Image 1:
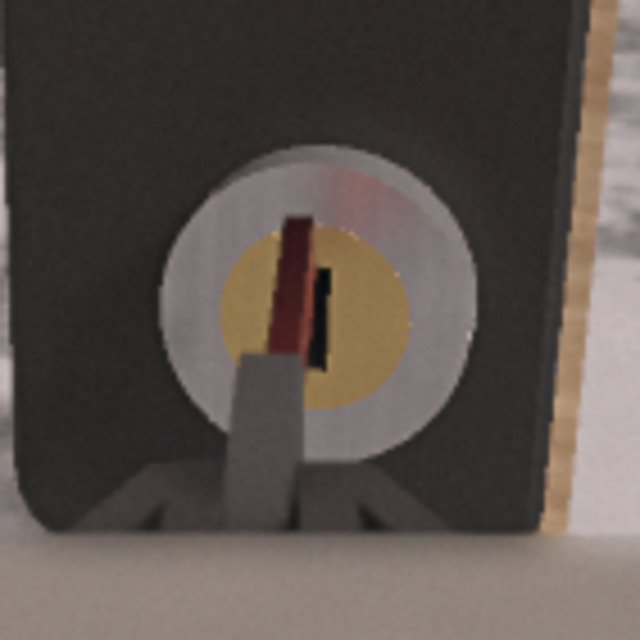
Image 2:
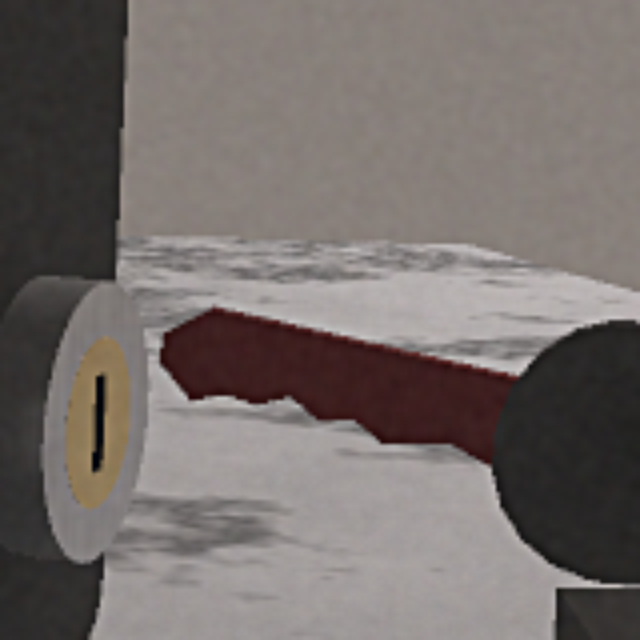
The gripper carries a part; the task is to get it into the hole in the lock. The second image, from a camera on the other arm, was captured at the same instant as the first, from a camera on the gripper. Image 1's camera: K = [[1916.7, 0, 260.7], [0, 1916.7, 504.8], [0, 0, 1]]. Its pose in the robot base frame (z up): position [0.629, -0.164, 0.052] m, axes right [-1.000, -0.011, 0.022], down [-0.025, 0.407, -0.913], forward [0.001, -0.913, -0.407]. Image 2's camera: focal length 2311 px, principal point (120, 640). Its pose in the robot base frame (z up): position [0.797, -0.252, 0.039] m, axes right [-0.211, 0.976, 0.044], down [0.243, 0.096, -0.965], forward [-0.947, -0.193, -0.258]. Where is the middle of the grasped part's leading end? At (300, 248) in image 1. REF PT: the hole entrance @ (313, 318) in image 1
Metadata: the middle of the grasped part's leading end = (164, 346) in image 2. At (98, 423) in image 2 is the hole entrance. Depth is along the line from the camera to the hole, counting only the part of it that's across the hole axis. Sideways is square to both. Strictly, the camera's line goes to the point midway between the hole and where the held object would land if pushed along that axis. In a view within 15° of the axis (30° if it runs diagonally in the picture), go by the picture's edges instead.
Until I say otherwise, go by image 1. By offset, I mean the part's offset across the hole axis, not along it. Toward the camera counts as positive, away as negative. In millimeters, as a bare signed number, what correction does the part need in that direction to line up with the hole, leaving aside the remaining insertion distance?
-5.7

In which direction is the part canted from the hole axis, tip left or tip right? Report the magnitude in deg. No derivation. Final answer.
9 degrees left

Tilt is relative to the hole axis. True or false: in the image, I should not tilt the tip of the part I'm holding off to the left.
True

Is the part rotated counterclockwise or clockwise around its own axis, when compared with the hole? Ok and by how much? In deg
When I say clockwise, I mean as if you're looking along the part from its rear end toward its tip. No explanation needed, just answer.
1 degree counterclockwise

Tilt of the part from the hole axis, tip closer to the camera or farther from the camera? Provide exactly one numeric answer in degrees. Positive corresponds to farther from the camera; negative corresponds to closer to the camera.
-5

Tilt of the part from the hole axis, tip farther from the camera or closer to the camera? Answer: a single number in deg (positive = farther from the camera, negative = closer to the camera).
-5

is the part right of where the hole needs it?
no

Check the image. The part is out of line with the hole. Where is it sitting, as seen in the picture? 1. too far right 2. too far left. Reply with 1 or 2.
2
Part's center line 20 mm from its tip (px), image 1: (283, 398)
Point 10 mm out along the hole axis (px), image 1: (290, 367)
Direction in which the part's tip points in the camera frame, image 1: [0.07, -0.53, 0.84]
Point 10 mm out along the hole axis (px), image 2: (222, 437)
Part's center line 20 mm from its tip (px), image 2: (424, 406)
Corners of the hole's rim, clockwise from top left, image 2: (95, 376), (106, 372), (101, 469), (91, 473)
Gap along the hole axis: 5.1 mm
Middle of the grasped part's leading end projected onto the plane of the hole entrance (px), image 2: (100, 339)
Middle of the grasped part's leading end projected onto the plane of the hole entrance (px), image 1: (312, 227)

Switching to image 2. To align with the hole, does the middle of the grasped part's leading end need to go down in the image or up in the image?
Down

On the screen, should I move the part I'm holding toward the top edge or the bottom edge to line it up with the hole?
bottom
